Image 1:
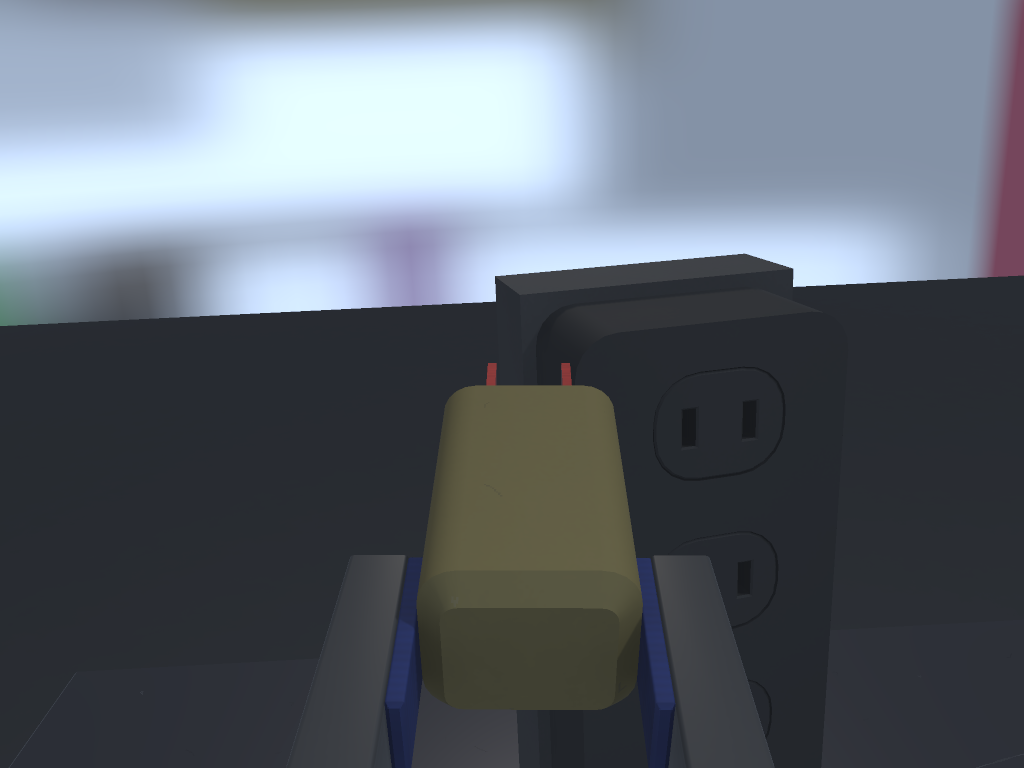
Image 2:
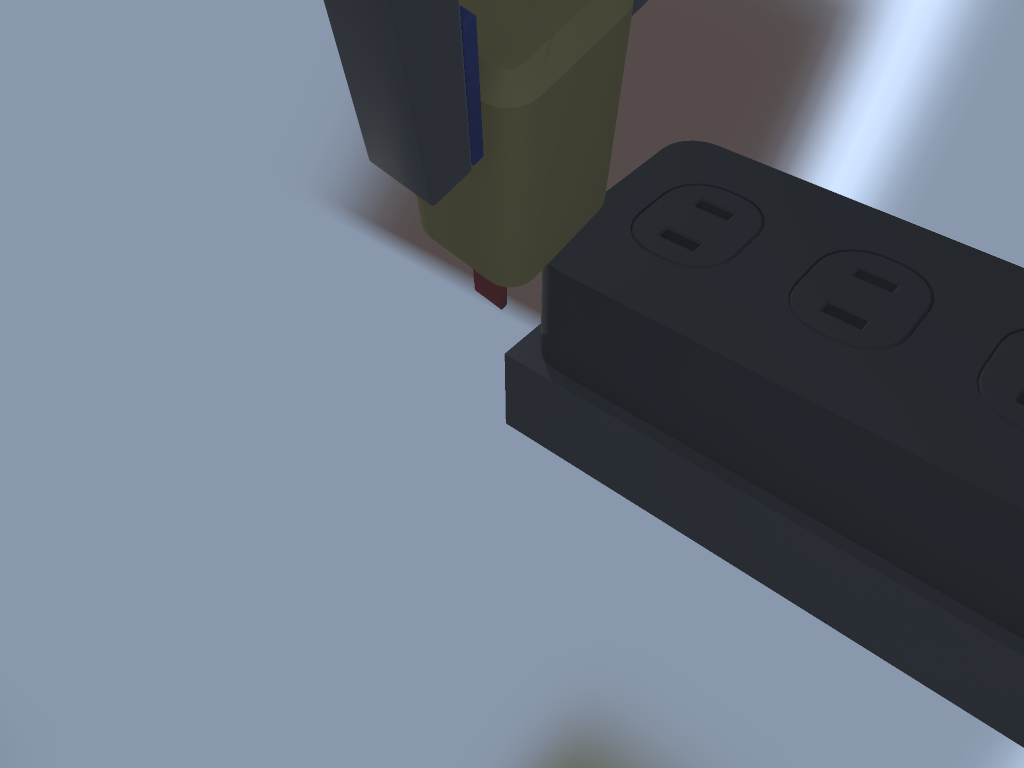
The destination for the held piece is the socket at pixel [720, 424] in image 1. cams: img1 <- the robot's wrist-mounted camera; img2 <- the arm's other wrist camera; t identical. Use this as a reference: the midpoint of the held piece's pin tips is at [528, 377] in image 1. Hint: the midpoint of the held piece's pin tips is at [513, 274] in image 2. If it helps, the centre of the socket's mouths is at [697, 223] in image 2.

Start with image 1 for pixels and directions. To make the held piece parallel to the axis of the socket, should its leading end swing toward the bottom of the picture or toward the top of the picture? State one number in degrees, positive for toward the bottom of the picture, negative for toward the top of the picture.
14
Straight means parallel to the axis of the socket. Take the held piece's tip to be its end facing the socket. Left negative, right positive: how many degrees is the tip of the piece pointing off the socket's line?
15°
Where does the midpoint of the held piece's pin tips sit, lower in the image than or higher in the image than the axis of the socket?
higher
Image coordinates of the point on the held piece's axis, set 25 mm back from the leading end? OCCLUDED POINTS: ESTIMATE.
[529, 459]
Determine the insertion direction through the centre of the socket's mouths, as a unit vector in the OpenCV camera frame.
[-0.25, -0.28, 0.93]
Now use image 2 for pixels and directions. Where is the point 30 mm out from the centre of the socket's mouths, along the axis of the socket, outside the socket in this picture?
[721, 83]
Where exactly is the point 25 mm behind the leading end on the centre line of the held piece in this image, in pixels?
[513, 193]
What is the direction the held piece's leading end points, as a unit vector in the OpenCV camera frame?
[0.01, 0.40, 0.92]
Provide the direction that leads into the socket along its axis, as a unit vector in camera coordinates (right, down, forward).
[0.01, 0.69, 0.72]
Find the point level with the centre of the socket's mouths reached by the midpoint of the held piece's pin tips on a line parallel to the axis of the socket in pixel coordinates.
[514, 290]
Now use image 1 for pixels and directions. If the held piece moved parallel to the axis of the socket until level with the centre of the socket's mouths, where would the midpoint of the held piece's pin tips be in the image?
[523, 371]
